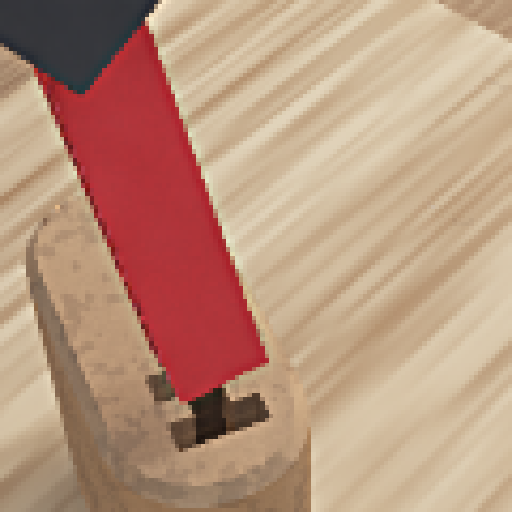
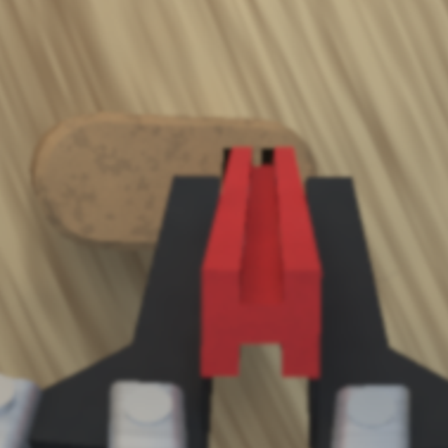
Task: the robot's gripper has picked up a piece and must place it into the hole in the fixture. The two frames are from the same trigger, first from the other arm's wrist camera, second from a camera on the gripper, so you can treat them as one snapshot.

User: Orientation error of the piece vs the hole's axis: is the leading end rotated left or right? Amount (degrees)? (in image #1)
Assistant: Right, 12 degrees
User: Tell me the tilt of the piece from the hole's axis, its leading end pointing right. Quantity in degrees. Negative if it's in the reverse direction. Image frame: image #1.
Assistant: 12
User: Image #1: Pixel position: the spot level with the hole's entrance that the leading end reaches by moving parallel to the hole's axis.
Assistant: (213, 396)
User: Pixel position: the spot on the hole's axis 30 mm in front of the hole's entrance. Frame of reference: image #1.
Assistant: (187, 222)
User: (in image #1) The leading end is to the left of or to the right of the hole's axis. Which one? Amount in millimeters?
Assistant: Right, 1 mm
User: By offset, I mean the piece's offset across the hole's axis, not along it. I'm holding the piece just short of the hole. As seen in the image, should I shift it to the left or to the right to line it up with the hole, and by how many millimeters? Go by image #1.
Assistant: To the left, 1 mm
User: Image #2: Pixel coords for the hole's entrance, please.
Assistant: (252, 178)
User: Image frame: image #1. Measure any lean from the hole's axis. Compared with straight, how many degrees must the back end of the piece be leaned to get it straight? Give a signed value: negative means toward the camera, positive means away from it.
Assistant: -12°
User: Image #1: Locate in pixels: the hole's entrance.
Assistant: (207, 398)
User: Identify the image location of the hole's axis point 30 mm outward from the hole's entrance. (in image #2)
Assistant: (298, 184)
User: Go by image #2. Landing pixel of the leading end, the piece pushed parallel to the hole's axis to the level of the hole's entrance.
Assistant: (252, 174)
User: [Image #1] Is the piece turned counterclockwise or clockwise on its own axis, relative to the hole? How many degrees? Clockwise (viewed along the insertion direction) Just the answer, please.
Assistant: Counterclockwise, 1 degree
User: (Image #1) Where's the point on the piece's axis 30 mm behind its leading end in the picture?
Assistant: (125, 142)
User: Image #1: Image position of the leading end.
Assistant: (208, 356)
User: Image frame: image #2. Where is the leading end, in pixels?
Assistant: (262, 175)
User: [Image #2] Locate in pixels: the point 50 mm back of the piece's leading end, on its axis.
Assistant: (262, 239)
